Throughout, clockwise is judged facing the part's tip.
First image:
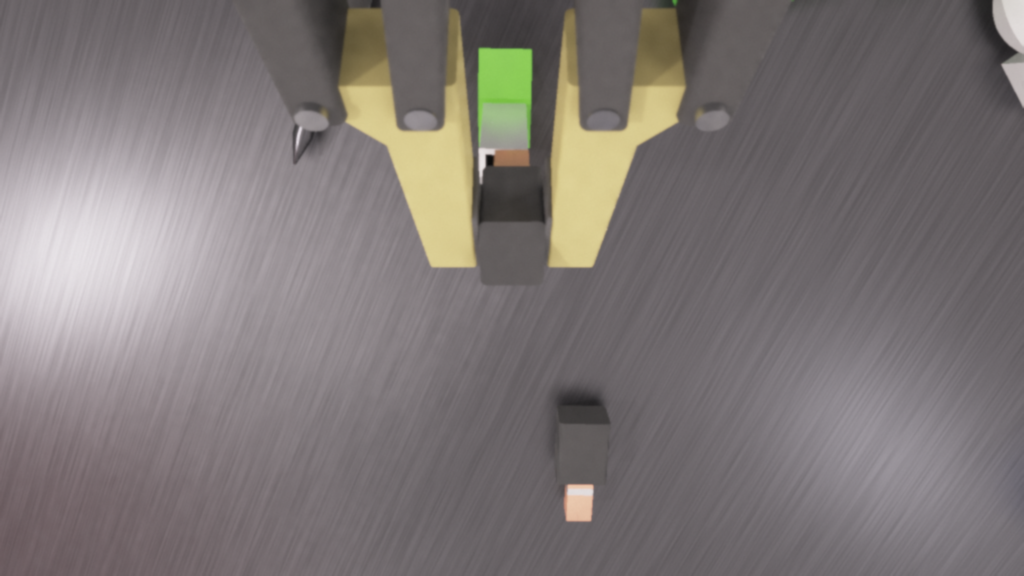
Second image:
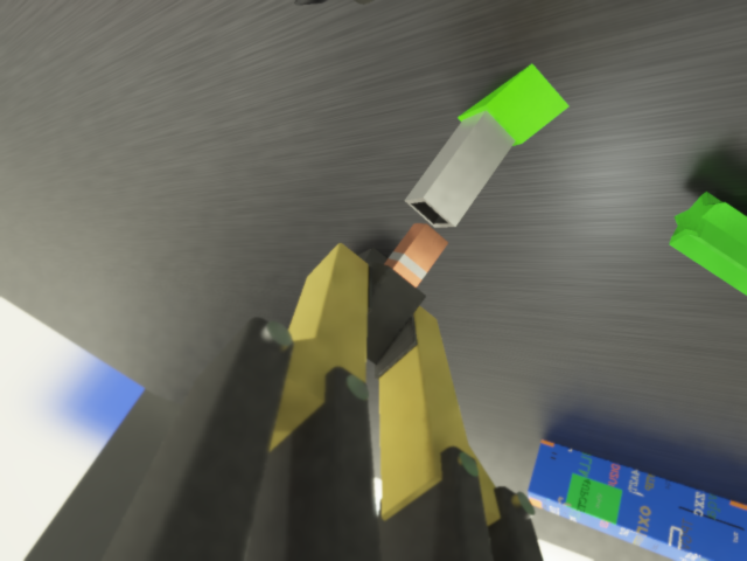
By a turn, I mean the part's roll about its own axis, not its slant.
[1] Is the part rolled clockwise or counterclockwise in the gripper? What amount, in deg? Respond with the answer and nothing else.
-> 0.0 deg
